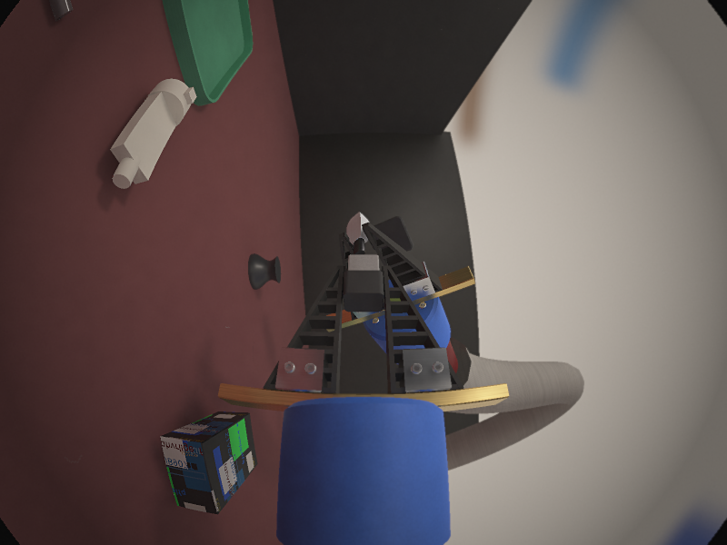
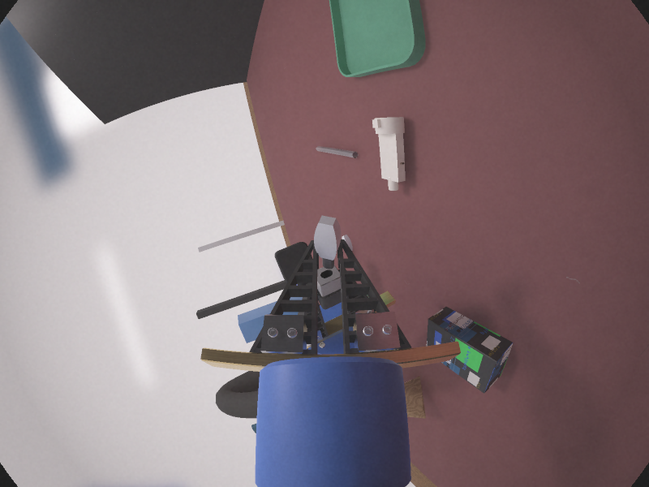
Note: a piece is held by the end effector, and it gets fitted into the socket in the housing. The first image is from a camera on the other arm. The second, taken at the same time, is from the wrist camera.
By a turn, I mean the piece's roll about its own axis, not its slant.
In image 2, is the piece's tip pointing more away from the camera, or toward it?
Away
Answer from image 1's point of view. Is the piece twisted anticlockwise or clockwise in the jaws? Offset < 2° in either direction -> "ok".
Anticlockwise
